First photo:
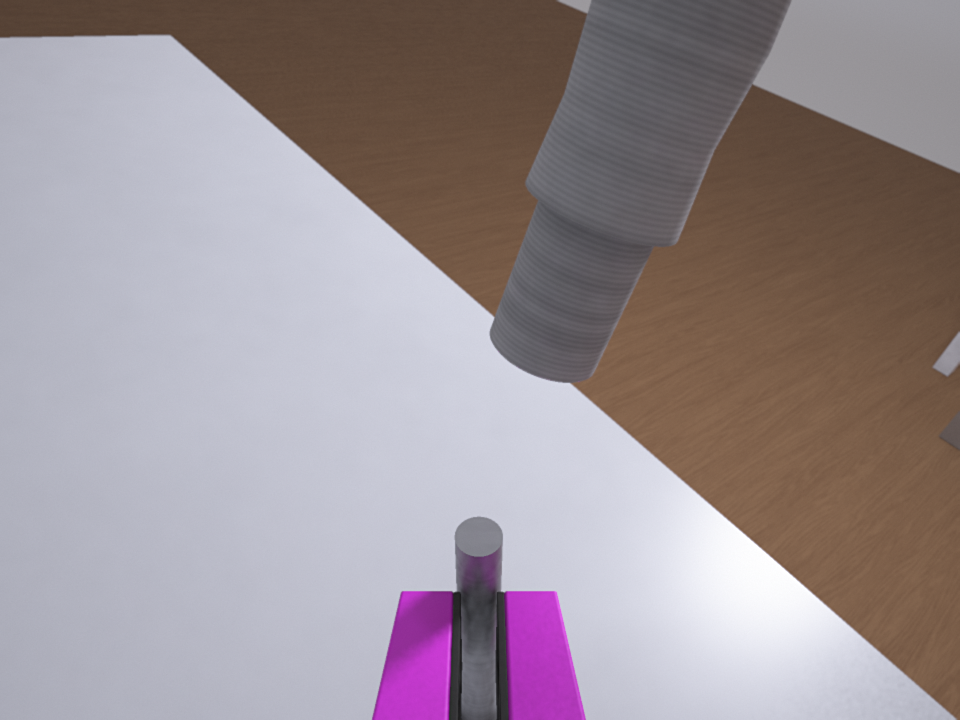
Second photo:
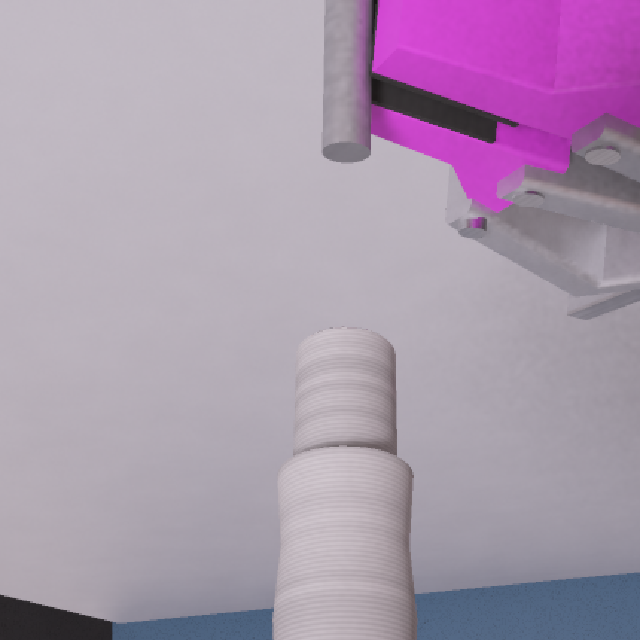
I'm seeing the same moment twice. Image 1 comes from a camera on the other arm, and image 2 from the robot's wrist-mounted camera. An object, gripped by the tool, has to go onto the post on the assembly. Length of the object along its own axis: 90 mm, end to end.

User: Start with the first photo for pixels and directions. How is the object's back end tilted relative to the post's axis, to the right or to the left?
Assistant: Right
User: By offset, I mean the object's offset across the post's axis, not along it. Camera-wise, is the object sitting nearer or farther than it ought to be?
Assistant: farther
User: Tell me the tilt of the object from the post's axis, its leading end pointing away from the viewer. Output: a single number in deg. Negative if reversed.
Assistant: -9
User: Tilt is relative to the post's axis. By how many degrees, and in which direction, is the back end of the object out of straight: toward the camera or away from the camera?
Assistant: 9°, away from the camera
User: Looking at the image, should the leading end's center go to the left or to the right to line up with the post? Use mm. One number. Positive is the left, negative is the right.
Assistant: 6
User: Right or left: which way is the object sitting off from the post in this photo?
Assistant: right
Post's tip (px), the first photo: (478, 536)
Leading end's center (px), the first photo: (541, 351)
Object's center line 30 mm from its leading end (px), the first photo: (669, 49)
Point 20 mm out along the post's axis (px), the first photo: (478, 417)
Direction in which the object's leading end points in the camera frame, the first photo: [-0.31, 0.82, 0.48]
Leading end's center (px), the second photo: (345, 353)
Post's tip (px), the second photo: (346, 152)
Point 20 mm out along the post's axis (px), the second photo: (343, 311)
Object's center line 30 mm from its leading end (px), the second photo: (345, 600)
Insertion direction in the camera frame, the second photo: [0.02, -1.00, 0.07]
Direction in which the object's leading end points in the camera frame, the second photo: [0.00, -0.92, 0.40]
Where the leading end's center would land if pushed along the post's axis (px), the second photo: (349, 127)
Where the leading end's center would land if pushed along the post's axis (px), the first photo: (529, 519)
